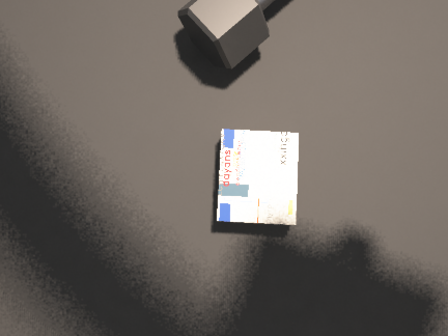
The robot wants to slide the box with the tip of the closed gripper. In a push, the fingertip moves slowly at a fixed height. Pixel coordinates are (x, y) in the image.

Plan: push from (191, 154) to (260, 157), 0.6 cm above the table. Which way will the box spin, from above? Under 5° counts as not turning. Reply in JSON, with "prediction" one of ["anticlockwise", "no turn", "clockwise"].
{"prediction": "clockwise"}

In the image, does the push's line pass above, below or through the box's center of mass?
Above it

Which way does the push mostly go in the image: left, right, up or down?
right
